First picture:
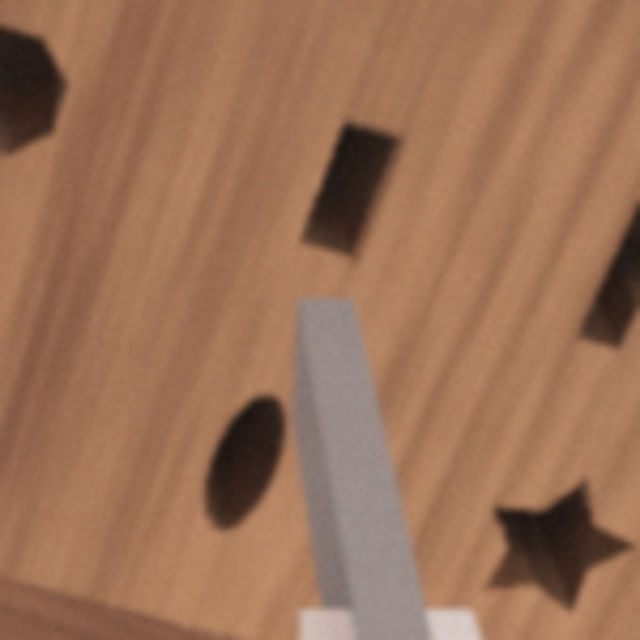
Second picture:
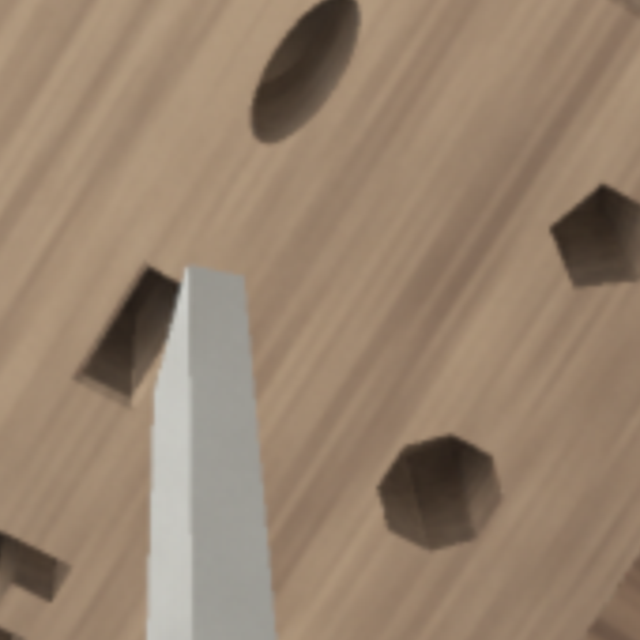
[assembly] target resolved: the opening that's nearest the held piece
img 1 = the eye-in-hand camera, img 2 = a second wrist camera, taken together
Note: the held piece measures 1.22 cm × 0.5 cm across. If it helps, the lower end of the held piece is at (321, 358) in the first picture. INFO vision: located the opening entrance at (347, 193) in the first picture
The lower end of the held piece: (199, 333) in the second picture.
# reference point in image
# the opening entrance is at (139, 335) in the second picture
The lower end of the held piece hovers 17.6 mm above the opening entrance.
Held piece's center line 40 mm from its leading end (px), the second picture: (205, 591)
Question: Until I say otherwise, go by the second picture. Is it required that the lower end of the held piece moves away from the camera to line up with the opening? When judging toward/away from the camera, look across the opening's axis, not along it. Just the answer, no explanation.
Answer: Yes
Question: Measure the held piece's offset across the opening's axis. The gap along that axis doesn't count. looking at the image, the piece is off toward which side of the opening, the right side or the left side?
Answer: the right side
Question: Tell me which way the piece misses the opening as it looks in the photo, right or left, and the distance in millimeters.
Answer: Right, 5 millimeters
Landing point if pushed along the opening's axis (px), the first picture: (307, 280)
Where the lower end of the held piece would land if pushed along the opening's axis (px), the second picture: (197, 256)
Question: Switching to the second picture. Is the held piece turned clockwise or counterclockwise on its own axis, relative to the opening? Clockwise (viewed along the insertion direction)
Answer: Counterclockwise
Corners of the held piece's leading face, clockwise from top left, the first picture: (297, 296), (353, 296), (345, 417), (291, 417)
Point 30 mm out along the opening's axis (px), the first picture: (381, 324)
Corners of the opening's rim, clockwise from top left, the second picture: (147, 267), (198, 294), (130, 402), (80, 376)
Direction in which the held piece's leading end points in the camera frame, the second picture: [-0.11, -0.19, 0.98]
